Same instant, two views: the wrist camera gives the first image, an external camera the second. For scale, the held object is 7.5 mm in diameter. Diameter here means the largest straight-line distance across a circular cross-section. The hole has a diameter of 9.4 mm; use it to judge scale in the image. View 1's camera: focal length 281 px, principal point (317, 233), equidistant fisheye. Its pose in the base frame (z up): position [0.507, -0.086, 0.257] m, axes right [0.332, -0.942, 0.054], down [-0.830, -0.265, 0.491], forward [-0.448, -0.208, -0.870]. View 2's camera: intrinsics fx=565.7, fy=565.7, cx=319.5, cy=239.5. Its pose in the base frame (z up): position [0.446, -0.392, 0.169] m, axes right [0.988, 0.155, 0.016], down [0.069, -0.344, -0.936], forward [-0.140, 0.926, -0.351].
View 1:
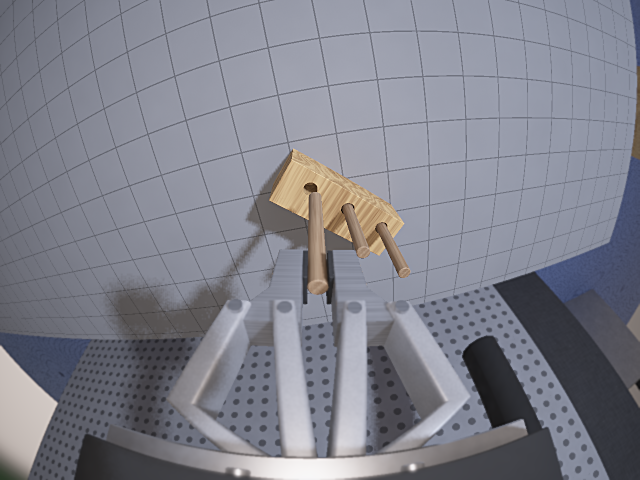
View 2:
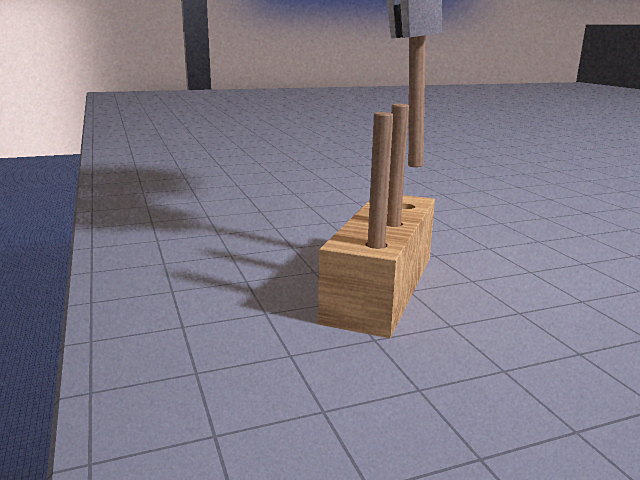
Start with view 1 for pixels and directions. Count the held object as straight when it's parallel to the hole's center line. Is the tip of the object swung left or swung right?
It's swung right.

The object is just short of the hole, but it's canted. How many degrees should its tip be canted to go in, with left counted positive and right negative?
+2.2°

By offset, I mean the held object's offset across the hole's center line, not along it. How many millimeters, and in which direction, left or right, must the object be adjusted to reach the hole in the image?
2.2 mm, left

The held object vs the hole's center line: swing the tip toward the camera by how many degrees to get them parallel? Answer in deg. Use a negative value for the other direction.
-2.9

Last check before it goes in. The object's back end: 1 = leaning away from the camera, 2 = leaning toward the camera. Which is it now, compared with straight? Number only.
1

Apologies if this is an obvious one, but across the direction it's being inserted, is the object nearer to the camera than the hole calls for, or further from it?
nearer

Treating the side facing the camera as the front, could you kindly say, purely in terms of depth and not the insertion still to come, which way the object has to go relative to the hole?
Toward the back
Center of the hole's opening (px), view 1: (310, 189)
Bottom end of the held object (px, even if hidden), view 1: (315, 197)
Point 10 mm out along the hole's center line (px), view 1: (311, 194)
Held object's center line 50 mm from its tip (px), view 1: (316, 247)
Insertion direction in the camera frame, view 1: [-0.05, -0.49, 0.87]
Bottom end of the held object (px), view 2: (415, 165)
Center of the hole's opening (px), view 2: (406, 206)
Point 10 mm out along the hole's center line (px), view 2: (407, 187)
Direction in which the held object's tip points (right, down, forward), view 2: [0.04, 0.94, 0.33]
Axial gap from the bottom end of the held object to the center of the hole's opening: 21.4 mm
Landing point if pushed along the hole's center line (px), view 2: (412, 207)
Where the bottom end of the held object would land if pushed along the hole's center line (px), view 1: (313, 185)
